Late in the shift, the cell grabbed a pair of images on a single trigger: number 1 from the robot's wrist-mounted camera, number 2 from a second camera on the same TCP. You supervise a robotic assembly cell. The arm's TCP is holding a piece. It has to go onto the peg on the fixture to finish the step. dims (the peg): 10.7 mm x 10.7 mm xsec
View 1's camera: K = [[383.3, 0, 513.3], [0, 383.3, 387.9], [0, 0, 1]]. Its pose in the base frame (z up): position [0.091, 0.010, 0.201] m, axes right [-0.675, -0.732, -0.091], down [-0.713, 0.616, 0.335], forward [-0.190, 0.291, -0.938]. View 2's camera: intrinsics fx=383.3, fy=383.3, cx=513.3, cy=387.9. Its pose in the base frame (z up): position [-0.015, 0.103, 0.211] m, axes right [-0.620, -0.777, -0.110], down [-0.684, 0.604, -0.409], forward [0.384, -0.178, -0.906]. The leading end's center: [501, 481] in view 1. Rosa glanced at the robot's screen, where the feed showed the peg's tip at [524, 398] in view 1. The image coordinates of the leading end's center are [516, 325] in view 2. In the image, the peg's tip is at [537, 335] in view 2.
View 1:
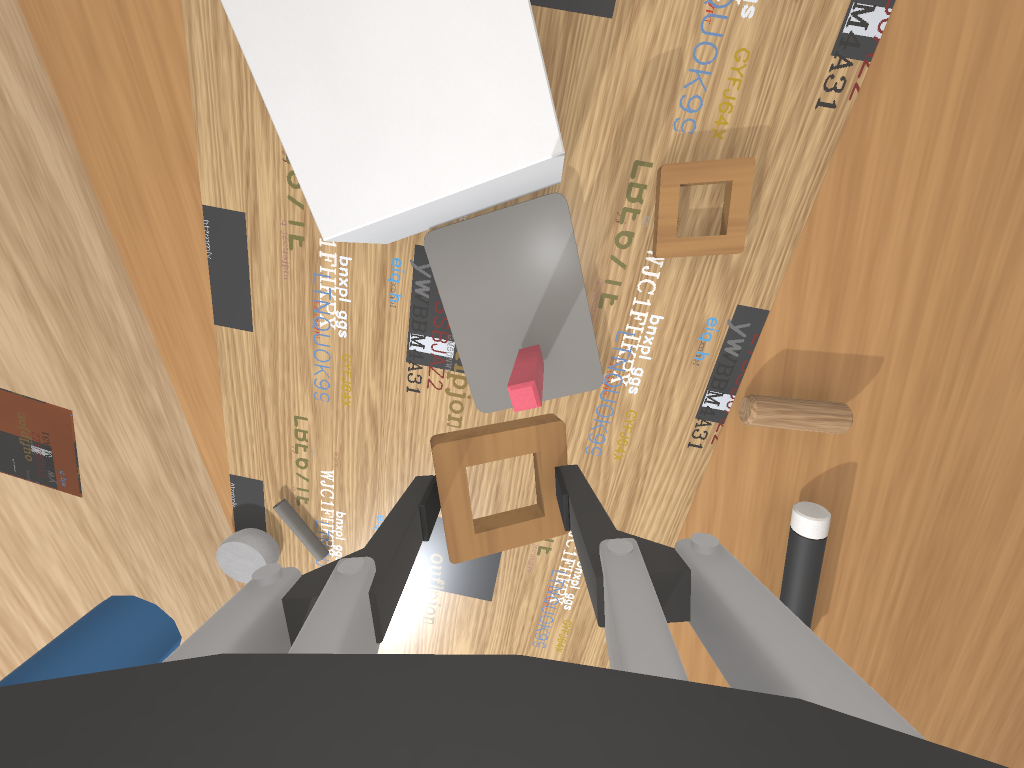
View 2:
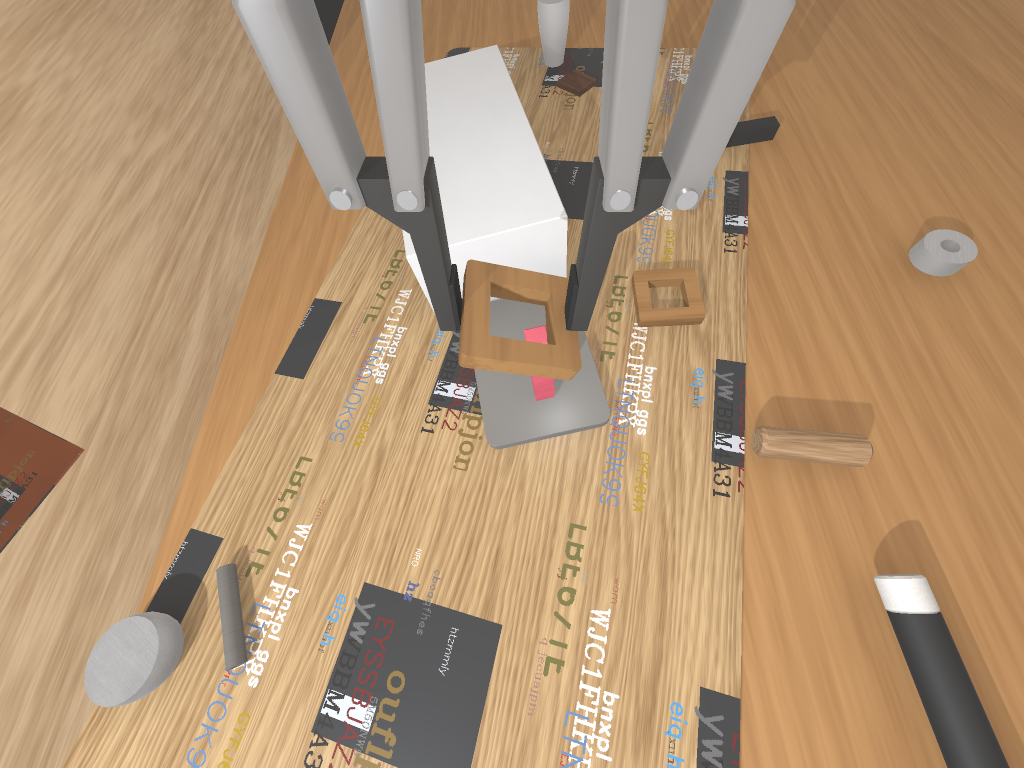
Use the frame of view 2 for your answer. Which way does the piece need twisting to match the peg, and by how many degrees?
Counterclockwise, 11°

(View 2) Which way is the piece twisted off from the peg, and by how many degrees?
Clockwise, 11°

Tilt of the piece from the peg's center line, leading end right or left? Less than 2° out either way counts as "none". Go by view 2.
left

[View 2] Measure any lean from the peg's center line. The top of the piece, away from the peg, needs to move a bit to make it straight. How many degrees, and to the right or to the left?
22° to the left

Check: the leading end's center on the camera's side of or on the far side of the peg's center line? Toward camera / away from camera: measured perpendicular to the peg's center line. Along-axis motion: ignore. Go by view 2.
camera's side

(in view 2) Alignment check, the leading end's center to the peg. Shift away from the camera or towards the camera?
away
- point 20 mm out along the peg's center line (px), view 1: [520, 420]
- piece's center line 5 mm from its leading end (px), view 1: [505, 489]
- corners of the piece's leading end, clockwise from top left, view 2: [463, 273], [564, 292], [573, 381], [457, 367]
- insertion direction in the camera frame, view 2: [0.11, 0.41, 0.91]
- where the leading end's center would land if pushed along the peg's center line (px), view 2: [524, 367]
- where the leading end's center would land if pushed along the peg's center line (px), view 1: [511, 435]

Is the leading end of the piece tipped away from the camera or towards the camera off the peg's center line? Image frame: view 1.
away

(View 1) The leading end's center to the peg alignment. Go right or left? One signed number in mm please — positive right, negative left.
2

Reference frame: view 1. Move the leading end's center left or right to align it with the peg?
right
